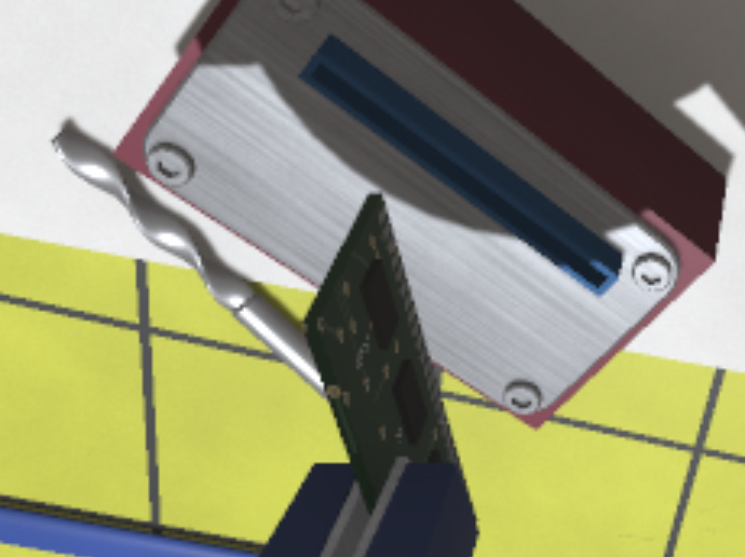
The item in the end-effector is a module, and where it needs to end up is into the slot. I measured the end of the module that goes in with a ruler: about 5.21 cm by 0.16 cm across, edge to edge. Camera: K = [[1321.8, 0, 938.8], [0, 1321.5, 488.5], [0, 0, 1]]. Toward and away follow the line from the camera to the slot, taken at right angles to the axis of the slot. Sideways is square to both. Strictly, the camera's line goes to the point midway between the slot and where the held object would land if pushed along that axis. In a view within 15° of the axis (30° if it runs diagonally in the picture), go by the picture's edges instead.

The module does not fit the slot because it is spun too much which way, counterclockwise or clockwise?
clockwise
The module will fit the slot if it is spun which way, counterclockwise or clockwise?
counterclockwise
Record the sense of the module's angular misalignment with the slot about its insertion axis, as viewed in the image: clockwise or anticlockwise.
clockwise
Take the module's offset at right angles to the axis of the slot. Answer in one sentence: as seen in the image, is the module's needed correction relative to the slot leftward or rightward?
Its needed correction is leftward.
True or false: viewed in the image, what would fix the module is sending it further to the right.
False
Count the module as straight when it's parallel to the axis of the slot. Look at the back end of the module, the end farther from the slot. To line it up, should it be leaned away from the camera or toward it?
Away
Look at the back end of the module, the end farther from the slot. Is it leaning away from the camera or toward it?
Toward it
